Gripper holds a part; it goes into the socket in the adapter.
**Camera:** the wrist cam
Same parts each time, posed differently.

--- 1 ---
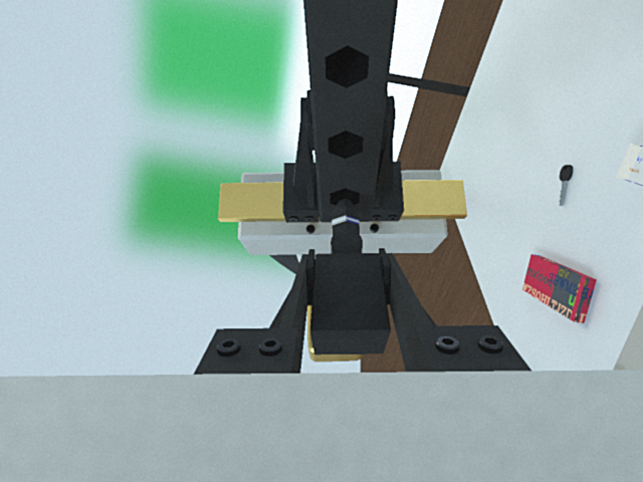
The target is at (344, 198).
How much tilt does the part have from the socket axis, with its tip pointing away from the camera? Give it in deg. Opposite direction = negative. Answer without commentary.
0
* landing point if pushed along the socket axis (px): (344, 198)

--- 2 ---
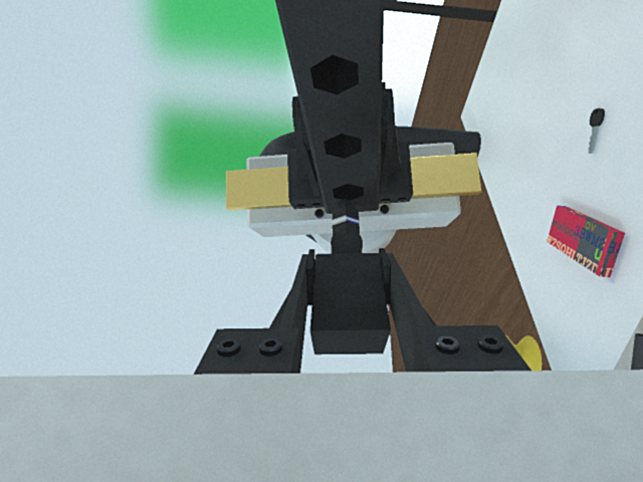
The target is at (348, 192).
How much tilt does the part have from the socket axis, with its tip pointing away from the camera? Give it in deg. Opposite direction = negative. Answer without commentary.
8
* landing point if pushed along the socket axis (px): (344, 199)

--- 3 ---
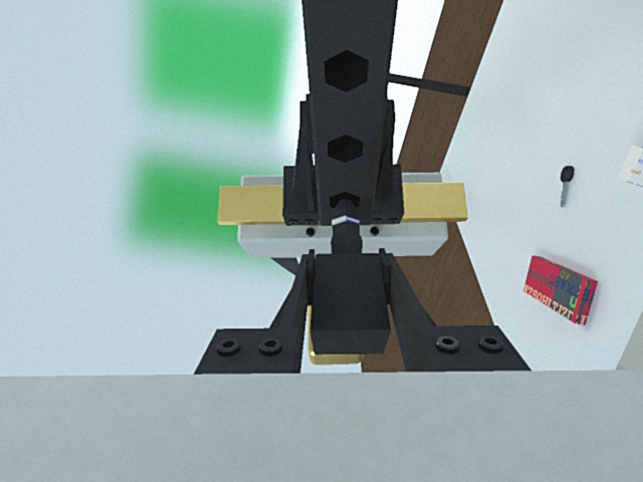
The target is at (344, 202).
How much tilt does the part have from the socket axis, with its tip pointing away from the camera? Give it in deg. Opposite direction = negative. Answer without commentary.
0
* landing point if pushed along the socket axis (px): (344, 202)

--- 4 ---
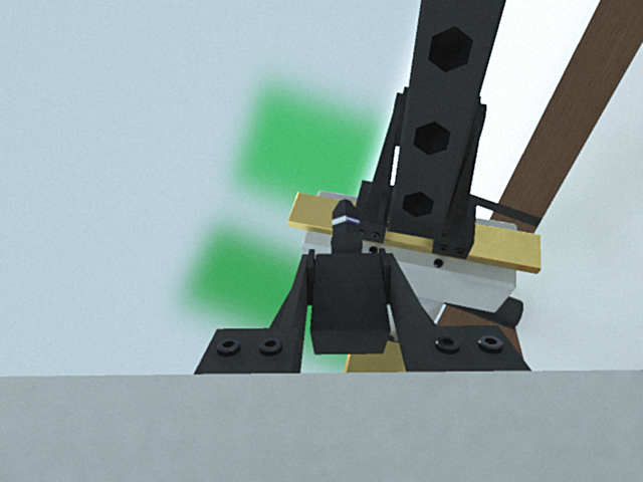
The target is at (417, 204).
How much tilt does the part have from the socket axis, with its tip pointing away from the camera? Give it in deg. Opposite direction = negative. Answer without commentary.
-13
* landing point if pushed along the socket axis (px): (348, 190)

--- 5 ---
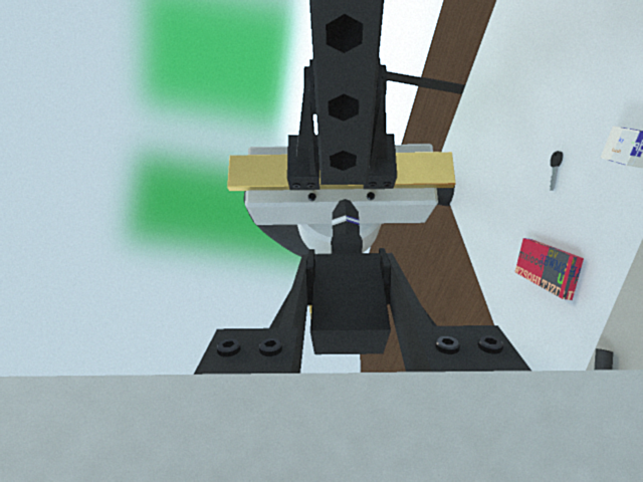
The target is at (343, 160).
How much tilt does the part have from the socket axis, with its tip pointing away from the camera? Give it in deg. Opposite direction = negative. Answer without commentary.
0
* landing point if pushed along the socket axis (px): (343, 150)

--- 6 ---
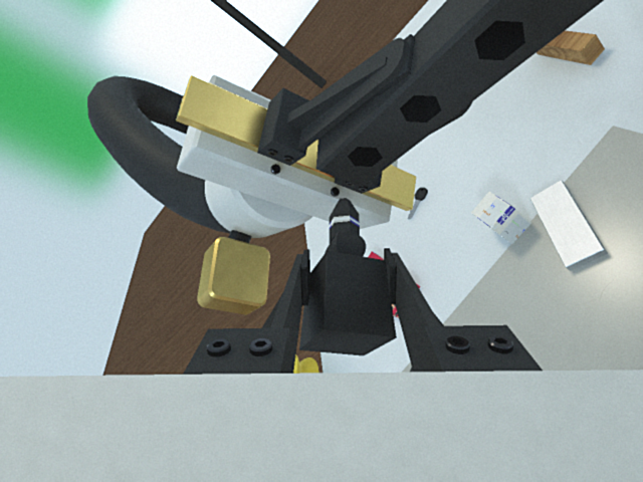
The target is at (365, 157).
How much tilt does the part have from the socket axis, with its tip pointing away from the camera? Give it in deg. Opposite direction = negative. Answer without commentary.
2
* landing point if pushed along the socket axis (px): (344, 176)

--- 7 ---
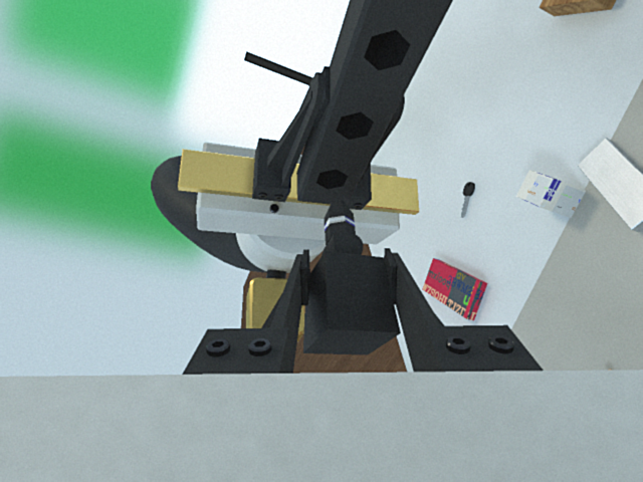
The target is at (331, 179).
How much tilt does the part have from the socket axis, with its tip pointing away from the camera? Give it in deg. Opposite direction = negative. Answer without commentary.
0
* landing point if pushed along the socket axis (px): (335, 179)

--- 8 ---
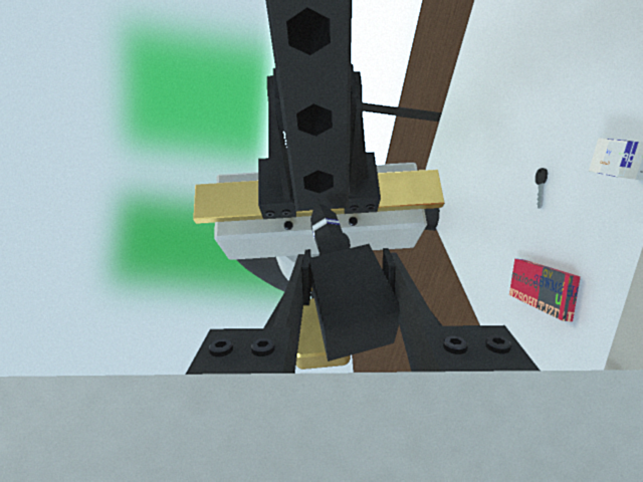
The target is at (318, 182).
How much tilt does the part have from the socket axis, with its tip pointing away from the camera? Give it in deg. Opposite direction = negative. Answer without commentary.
0
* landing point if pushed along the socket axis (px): (318, 195)
